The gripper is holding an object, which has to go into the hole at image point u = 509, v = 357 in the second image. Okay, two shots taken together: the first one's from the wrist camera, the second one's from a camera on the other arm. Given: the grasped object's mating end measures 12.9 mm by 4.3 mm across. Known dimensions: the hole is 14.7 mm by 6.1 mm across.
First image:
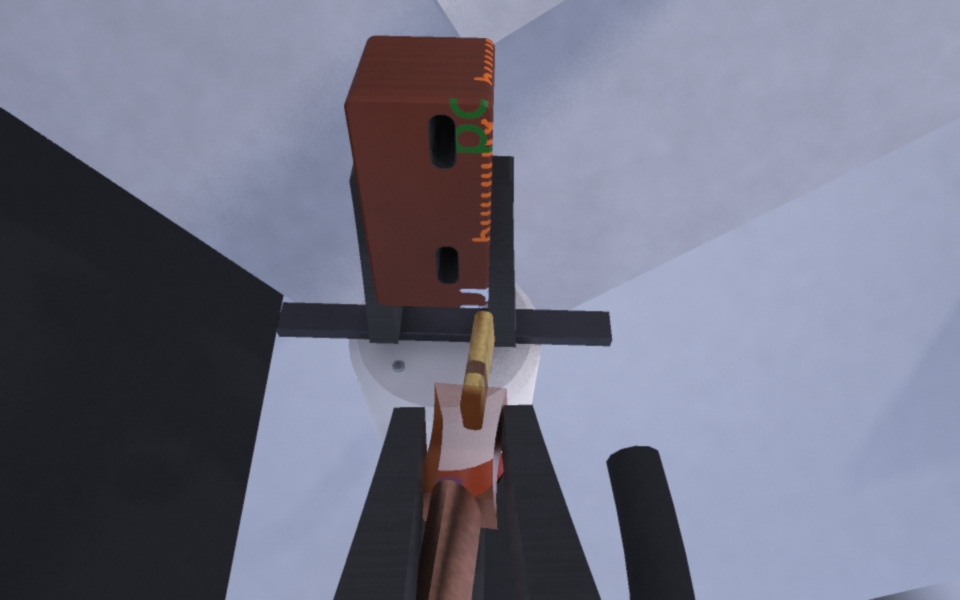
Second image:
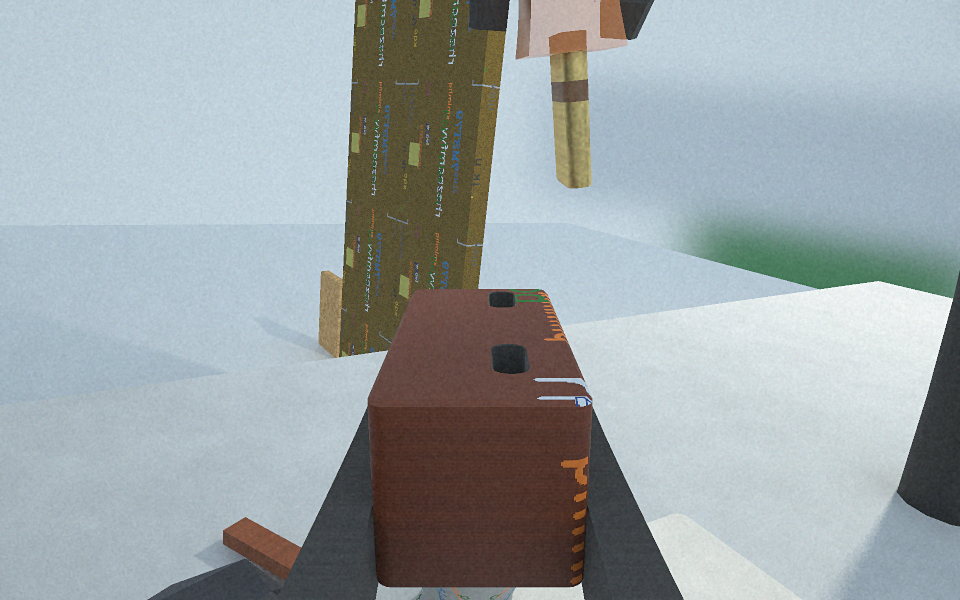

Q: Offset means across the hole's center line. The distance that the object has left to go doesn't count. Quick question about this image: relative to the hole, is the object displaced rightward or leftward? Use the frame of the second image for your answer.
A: It's displaced rightward.
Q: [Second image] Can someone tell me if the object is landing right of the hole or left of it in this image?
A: It's landing right of it.
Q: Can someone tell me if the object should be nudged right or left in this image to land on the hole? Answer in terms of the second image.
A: It should be nudged left.
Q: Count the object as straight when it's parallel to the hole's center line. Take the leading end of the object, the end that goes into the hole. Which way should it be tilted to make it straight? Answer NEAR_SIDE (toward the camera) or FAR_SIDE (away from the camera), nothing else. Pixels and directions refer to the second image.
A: NEAR_SIDE
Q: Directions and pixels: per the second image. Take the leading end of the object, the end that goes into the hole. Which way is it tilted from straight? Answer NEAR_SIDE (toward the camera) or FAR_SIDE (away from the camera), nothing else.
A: FAR_SIDE
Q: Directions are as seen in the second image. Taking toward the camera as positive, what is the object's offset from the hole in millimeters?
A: -10.0 mm
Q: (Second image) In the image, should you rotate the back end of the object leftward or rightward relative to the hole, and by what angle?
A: Rightward, 5°
